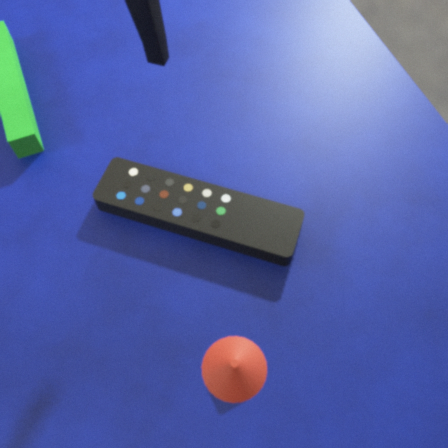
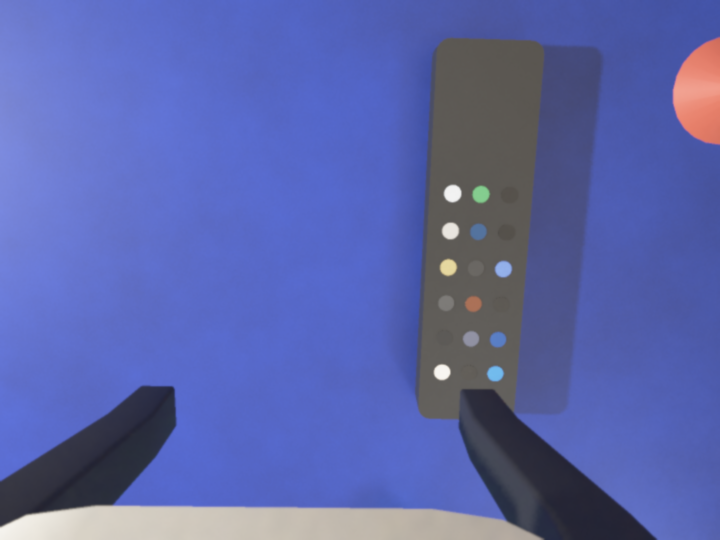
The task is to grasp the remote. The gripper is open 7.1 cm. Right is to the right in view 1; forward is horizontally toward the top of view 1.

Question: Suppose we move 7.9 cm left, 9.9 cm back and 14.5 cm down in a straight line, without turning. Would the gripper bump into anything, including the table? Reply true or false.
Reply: true
